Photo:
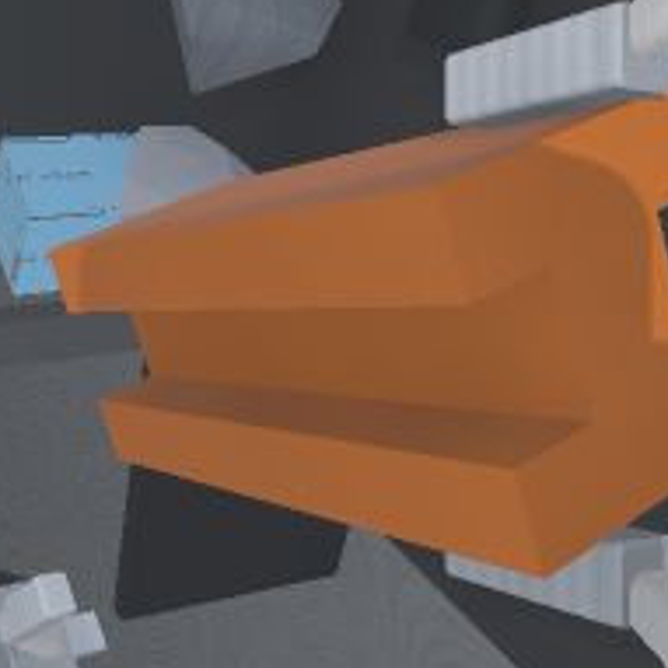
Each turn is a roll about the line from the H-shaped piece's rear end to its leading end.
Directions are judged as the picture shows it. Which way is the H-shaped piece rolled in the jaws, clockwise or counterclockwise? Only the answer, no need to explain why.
counterclockwise

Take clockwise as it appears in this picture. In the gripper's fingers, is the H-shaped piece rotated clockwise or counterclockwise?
counterclockwise

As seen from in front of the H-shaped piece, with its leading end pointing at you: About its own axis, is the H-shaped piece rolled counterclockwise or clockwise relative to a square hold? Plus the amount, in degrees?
20 deg clockwise

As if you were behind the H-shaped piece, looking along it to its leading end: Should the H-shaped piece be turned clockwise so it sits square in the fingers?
yes
